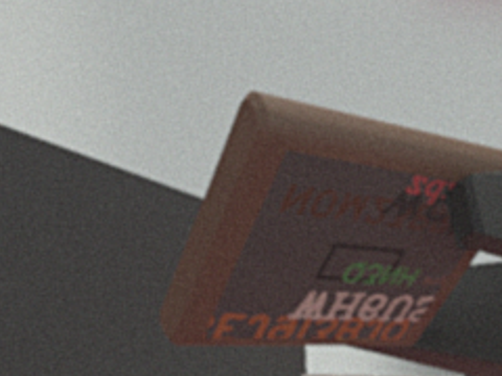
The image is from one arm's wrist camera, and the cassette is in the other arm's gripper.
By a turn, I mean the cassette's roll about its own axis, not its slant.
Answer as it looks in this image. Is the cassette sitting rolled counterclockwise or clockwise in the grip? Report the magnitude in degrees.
counterclockwise, 21 degrees

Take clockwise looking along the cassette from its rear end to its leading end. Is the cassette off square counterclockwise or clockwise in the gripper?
clockwise

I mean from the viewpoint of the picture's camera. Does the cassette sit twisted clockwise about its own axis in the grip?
no

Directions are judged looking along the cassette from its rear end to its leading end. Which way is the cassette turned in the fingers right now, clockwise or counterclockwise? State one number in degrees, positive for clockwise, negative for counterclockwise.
+21

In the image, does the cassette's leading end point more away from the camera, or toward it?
toward
